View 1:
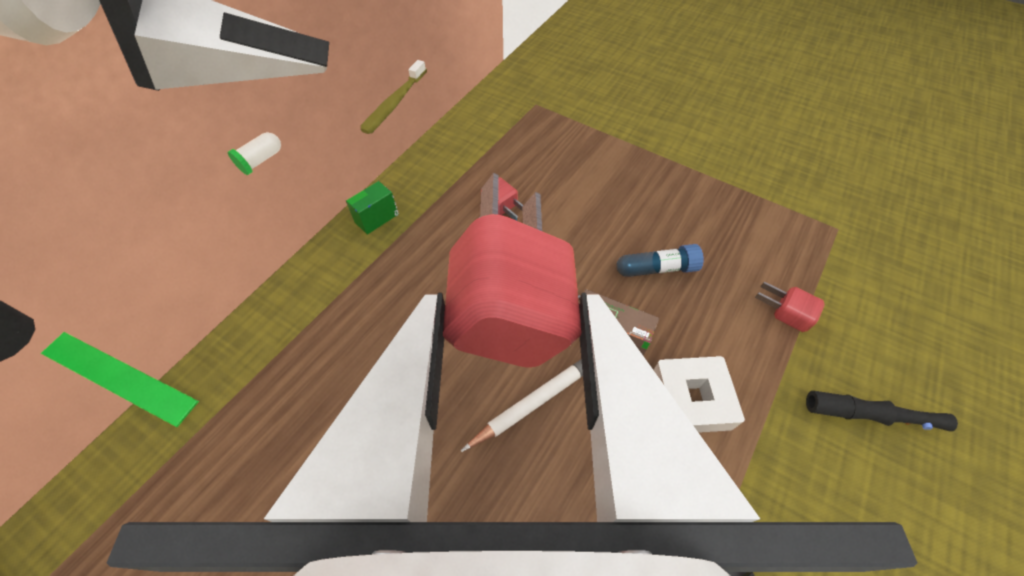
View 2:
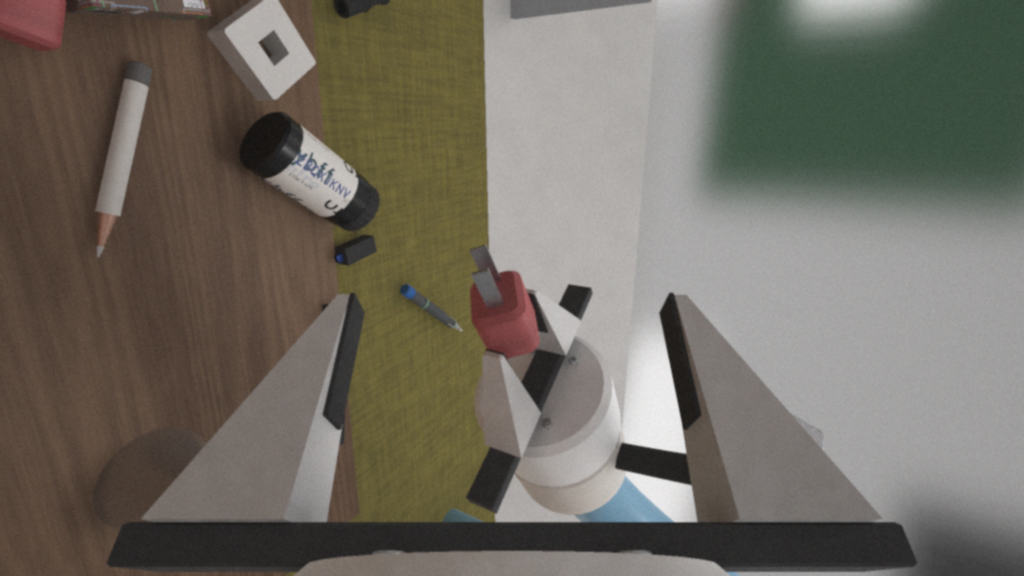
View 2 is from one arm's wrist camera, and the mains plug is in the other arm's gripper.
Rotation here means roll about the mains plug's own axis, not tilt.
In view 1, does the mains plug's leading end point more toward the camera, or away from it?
away
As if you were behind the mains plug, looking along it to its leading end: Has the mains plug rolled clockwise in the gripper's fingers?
yes
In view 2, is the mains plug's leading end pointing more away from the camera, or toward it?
toward
